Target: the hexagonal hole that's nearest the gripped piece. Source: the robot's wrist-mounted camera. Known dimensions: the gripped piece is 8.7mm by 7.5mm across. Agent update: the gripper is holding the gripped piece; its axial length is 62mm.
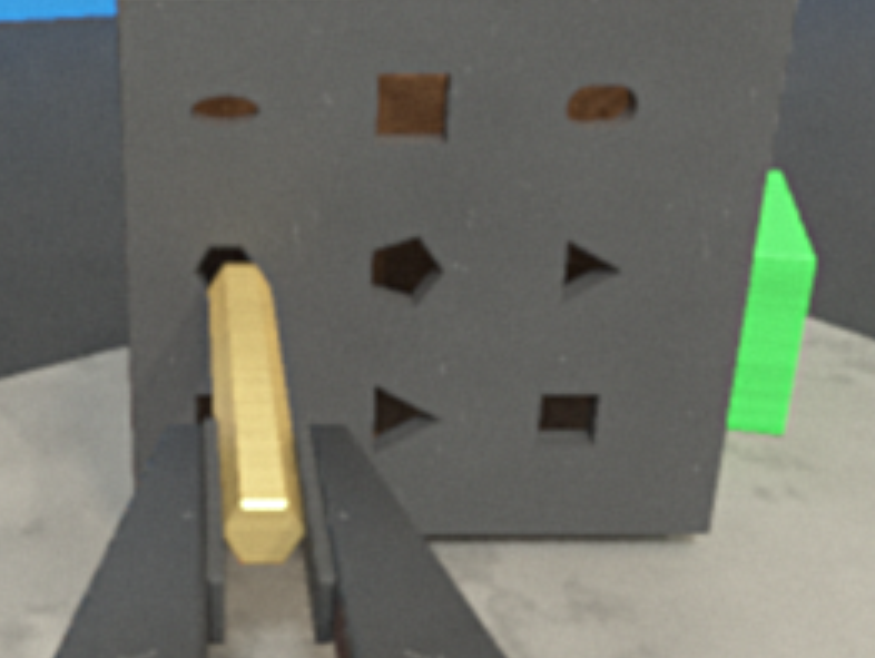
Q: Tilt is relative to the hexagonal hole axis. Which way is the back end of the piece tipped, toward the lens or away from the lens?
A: Away from the lens

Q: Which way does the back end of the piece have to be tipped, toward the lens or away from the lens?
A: Toward the lens

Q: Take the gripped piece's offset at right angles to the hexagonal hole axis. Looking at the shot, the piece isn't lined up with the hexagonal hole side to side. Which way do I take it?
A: Left

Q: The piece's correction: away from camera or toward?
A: Toward the camera.
